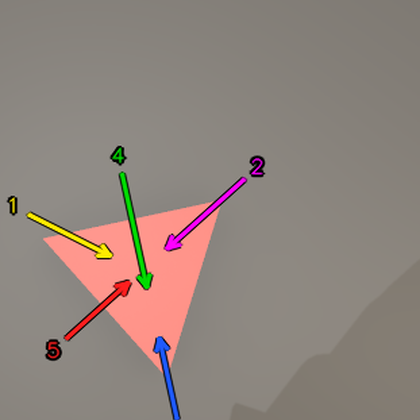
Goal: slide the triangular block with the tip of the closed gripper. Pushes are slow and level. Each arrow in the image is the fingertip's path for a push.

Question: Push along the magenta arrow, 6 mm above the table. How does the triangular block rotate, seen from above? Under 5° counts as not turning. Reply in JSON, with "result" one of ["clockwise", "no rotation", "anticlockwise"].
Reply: {"result": "no rotation"}
